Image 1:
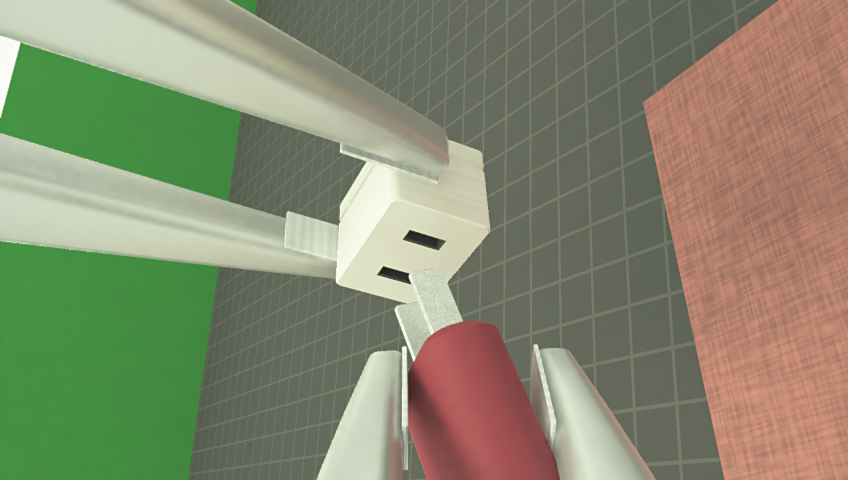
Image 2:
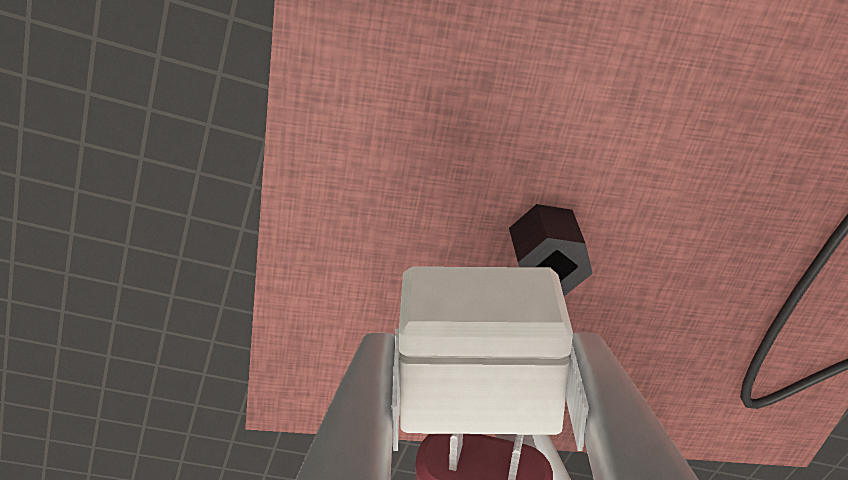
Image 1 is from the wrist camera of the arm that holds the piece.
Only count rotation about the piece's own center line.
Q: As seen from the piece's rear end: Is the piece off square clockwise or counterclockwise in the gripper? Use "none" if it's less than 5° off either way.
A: clockwise

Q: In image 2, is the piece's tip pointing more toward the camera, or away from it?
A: toward

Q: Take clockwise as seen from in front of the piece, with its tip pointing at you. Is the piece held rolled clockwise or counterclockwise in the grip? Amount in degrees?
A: counterclockwise, 14°
